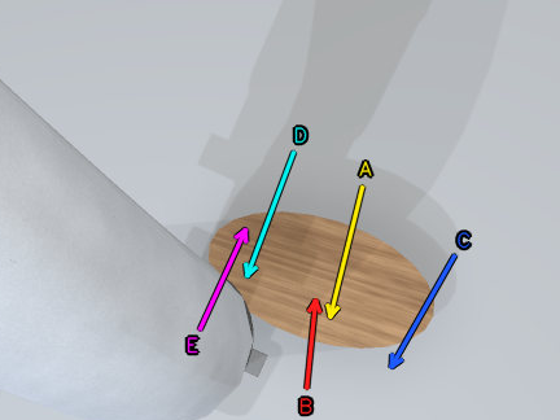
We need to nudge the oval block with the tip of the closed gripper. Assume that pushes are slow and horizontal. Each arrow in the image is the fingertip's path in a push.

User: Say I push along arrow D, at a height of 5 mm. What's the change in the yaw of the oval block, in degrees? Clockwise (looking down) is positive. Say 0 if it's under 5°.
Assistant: -34
